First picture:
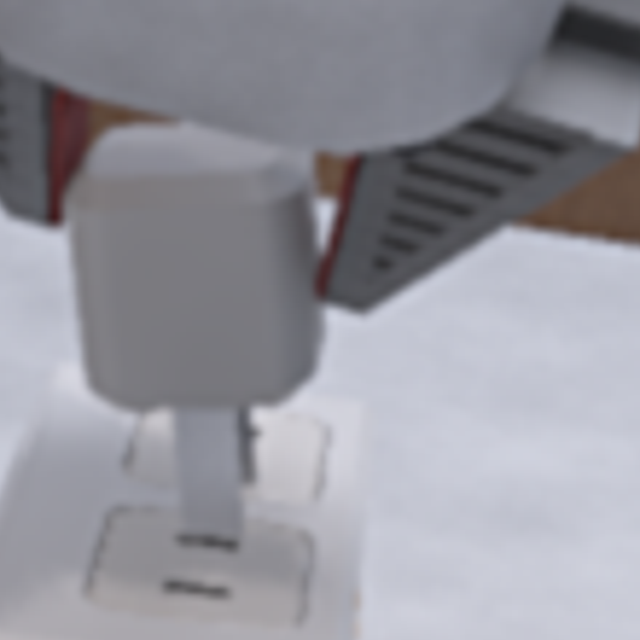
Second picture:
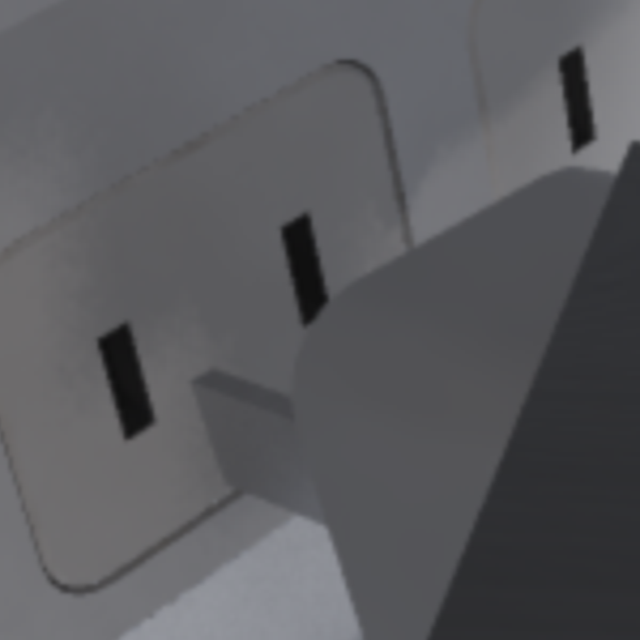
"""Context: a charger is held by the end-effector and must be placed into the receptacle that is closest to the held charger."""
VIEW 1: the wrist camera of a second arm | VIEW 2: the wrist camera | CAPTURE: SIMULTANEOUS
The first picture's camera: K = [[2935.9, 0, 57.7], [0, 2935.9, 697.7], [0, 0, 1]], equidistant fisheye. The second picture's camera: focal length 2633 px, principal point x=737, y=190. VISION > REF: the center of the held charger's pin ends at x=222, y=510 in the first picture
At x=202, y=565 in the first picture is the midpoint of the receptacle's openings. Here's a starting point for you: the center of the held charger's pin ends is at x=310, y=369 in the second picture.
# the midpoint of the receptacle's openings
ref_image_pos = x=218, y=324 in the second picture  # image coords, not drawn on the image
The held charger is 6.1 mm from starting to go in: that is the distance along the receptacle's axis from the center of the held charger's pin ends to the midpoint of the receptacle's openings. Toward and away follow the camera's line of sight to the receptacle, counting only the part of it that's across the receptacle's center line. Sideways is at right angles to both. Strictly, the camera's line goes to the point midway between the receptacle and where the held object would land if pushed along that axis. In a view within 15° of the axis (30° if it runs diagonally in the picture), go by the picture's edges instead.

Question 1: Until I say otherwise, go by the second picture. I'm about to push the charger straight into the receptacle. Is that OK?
No. Tilt the charger's rear end 4.9 degrees down in the image and 10.1 degrees farther from the camera, pivoting on its leading end. Move the charger 2 mm closer to the camera. Then guide it straight in.
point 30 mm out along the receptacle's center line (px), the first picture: x=233, y=298
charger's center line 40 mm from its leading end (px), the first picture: x=187, y=149
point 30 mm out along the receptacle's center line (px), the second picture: x=605, y=526
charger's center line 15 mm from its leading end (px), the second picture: x=479, y=429
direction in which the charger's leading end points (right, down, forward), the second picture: [-0.68, -0.15, 0.71]
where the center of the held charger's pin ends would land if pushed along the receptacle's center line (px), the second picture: x=239, y=333
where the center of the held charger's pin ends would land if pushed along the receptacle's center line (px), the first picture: x=215, y=562

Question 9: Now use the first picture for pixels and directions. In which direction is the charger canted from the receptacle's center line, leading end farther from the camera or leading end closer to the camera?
farther

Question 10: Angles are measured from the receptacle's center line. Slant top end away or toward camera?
away
